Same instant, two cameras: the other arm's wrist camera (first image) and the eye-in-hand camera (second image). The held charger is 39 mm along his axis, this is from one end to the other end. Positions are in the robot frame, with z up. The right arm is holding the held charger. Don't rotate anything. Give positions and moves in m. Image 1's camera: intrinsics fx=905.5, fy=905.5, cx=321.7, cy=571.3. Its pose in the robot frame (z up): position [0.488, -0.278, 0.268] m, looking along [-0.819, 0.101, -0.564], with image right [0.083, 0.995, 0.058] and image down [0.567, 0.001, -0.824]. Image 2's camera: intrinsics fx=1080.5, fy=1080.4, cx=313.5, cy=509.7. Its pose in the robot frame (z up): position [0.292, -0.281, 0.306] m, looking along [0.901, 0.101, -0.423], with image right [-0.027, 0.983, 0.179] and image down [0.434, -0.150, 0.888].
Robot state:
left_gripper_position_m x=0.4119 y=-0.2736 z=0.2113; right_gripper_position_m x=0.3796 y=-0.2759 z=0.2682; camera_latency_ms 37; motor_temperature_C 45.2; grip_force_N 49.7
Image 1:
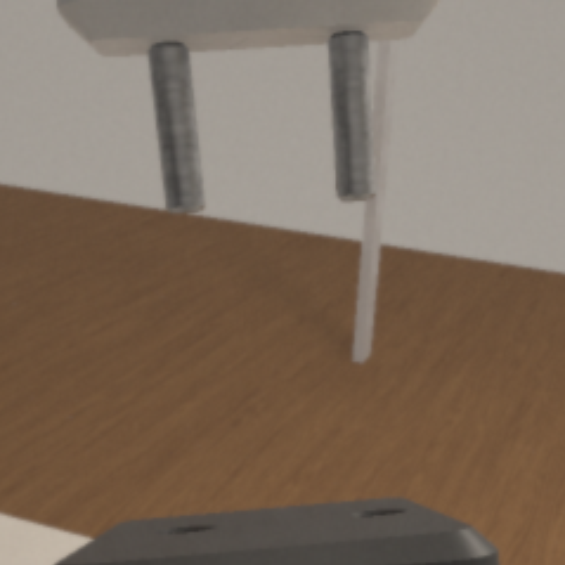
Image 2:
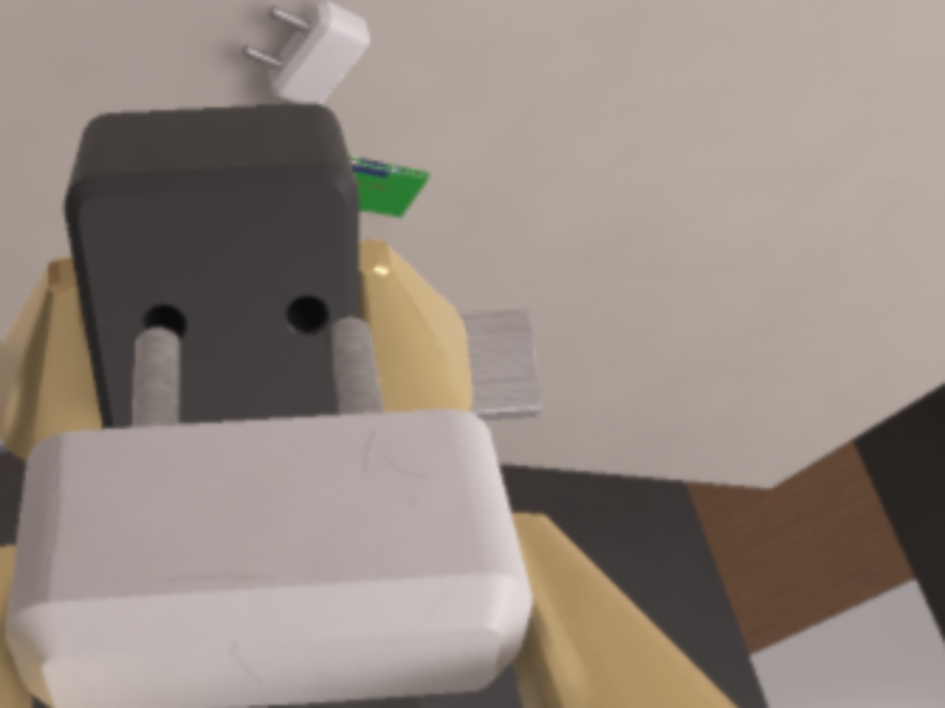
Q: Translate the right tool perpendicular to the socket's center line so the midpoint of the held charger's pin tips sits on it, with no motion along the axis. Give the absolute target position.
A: x=0.3940 y=-0.2786 z=0.2750
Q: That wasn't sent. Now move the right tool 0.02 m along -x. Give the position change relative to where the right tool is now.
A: x=-0.0200 y=0.0000 z=0.0000
